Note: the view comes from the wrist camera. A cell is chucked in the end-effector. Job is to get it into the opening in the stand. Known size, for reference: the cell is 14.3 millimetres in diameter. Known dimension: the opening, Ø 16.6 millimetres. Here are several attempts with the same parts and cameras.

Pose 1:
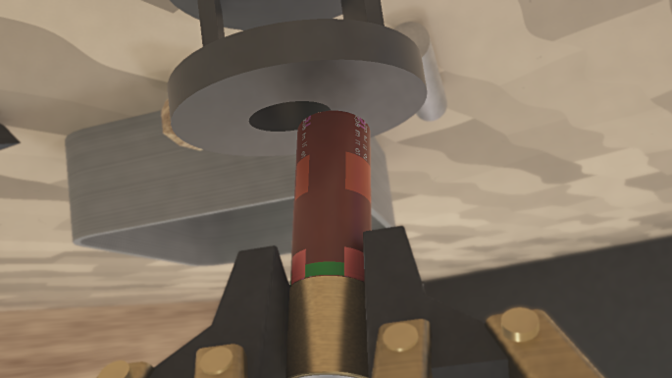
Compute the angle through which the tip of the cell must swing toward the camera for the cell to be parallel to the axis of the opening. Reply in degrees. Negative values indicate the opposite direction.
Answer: 18
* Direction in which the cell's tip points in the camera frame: [0.03, -0.90, 0.44]

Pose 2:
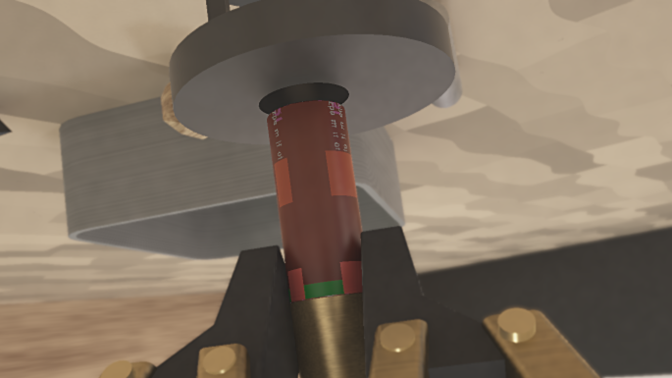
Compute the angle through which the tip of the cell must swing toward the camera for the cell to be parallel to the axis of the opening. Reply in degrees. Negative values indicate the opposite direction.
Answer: 0
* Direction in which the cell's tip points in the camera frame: [-0.13, -0.98, 0.13]

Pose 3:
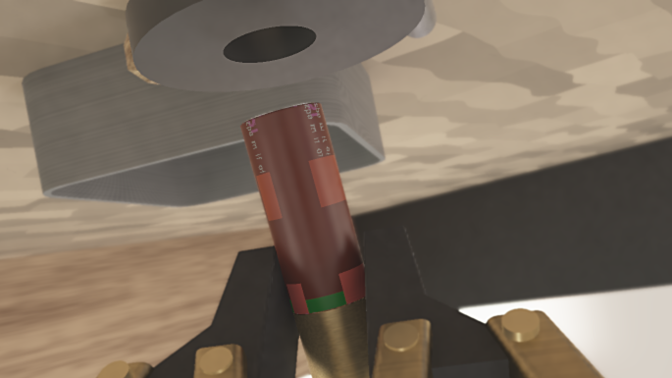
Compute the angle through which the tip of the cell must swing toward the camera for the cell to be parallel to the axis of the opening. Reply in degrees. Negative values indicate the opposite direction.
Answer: -7
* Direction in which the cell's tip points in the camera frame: [-0.26, -0.96, -0.10]

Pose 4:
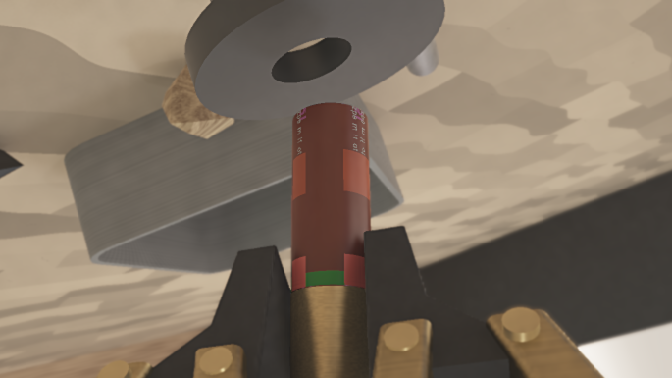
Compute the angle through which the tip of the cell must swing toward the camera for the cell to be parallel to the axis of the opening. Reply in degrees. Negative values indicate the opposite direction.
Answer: 10
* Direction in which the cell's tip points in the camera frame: [0.00, -0.96, 0.29]

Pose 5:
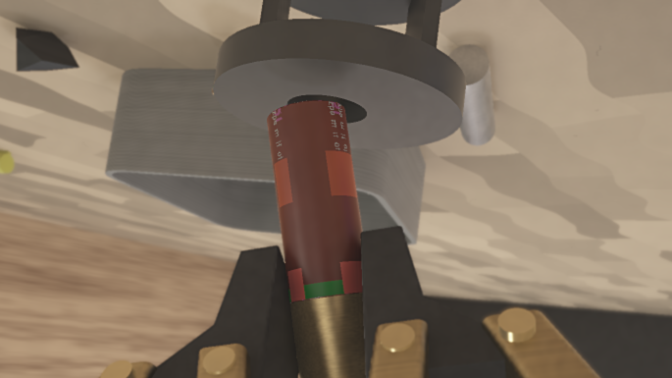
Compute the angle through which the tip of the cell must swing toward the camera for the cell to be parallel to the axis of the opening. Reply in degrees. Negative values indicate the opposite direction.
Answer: 1
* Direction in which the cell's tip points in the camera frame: [-0.13, -0.98, 0.13]

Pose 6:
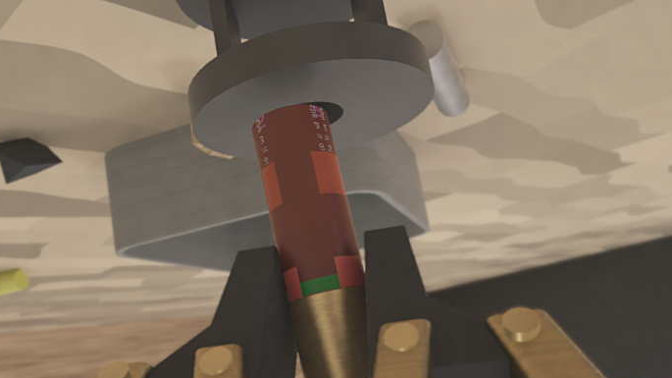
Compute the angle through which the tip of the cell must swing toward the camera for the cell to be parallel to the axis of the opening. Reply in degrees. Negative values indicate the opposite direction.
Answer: 3
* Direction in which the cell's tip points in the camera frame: [-0.21, -0.95, 0.22]
